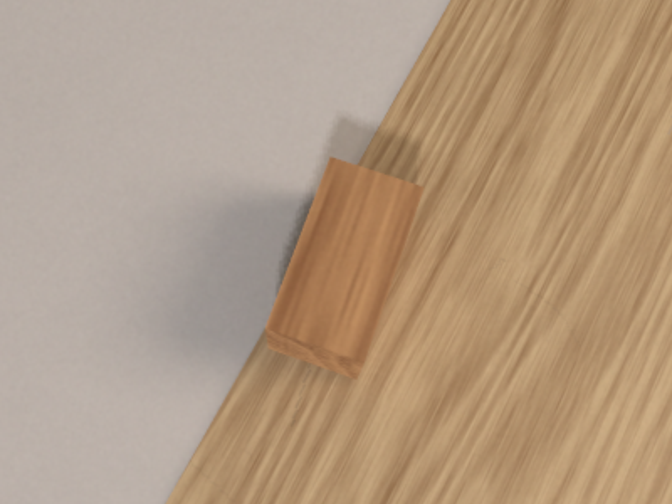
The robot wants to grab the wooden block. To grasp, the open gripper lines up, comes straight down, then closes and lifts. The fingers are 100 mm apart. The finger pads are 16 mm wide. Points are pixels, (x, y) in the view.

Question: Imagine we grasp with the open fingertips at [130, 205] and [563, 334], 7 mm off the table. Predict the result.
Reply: It's held firmly, and lifts cleanly.
